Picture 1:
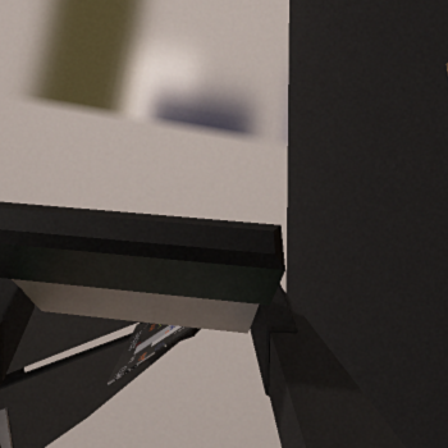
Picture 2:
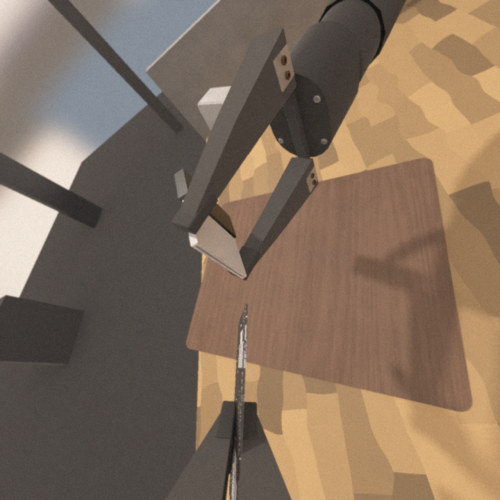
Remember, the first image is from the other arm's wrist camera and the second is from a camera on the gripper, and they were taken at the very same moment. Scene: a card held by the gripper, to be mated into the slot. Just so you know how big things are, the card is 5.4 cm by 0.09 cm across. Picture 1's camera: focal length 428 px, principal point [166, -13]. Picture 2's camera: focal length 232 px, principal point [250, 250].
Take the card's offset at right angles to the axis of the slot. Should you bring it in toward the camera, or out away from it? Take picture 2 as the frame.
In toward the camera

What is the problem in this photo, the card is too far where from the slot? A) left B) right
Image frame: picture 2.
B

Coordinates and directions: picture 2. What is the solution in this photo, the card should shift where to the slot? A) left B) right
A

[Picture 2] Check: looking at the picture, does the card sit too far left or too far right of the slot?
Too far right

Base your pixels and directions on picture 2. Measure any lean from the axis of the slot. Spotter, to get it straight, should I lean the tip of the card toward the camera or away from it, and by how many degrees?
Away from the camera, 6.8°

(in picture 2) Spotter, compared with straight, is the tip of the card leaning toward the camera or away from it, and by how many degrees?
Toward the camera, 6.8°

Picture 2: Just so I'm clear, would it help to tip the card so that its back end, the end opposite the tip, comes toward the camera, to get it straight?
Yes

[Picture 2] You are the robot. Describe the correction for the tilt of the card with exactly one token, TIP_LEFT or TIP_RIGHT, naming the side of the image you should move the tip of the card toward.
TIP_LEFT
